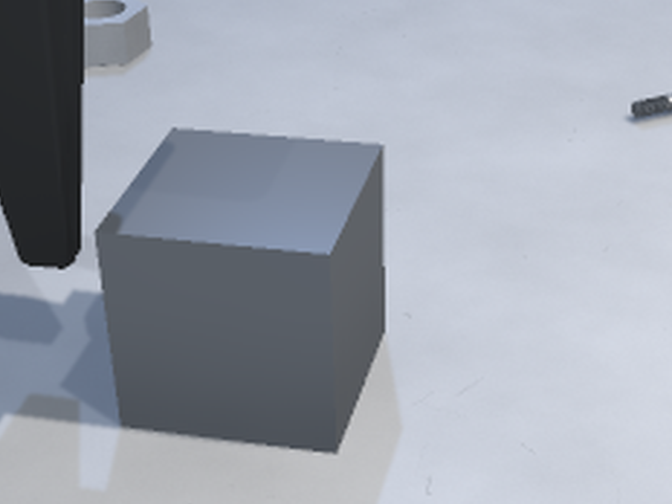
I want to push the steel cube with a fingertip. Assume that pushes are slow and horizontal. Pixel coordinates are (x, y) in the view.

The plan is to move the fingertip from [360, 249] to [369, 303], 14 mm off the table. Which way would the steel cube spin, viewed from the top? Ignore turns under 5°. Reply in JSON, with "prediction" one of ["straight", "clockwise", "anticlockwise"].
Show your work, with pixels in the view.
In the view, it goes mostly down.
The center of mass is at [251, 285]. Projected to the push's height, it's at [255, 332].
The push's line passes right of the center of mass.
Pushing down, right of the center of mass, turns it clockwise.
Answer: {"prediction": "clockwise"}
